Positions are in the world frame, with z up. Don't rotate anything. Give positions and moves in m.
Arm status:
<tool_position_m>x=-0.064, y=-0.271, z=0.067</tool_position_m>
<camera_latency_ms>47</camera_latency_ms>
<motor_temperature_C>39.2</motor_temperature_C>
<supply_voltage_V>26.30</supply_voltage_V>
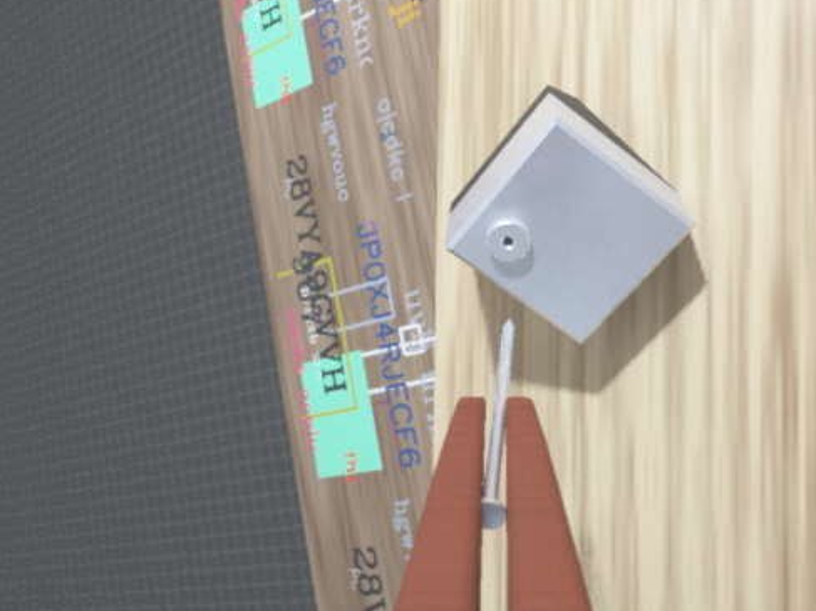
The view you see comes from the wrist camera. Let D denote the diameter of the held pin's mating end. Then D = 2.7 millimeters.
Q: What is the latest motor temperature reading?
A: 39.2 C
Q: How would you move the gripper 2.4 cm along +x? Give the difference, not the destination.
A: x=0.024, y=0.000, z=0.000
